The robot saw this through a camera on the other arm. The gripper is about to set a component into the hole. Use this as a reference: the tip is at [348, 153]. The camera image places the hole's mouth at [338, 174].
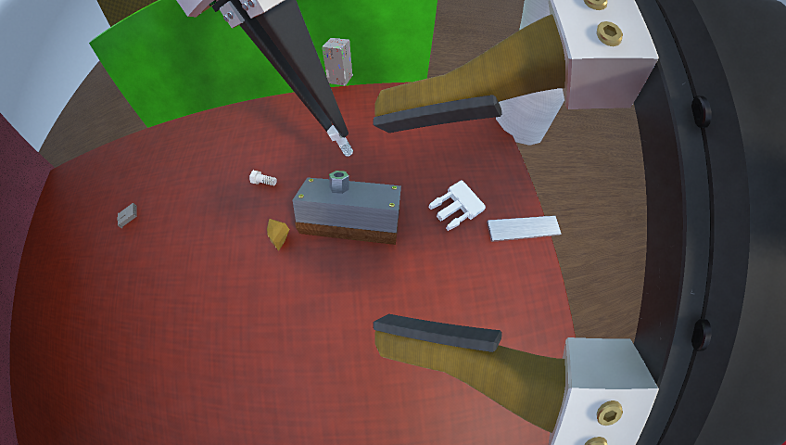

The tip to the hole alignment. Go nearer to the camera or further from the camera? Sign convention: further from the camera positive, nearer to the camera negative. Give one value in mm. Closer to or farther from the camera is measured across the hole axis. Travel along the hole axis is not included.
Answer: -10.2
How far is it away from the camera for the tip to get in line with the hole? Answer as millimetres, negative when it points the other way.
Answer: -10.2
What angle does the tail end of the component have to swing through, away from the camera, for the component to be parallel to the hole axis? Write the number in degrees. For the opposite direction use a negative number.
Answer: 17
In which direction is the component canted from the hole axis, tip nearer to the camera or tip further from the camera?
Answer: further
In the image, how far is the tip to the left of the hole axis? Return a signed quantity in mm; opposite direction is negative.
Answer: -8.3
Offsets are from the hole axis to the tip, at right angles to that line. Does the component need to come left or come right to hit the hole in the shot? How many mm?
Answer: Left, 8.3 mm
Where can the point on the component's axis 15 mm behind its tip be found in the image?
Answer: [341, 139]
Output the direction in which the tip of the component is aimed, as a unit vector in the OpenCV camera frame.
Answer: [0.31, 0.52, 0.80]
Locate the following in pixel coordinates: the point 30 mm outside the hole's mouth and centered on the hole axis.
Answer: [338, 139]
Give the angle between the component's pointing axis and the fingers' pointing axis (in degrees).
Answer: 0
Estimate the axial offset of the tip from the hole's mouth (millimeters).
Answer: 14.4
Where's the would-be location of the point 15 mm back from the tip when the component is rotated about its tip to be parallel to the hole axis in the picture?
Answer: [349, 135]
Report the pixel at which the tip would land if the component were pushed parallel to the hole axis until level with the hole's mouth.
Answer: [349, 168]
